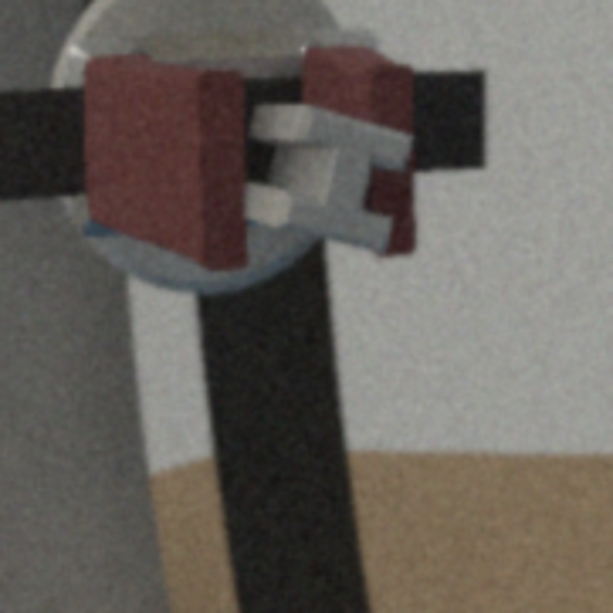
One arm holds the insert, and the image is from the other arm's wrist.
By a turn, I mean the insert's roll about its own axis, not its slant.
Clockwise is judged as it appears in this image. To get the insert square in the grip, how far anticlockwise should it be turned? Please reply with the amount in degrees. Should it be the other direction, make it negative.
17

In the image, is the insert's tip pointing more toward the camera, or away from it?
toward

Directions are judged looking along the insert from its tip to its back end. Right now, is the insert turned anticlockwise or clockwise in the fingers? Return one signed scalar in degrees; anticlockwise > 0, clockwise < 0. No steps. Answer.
-17
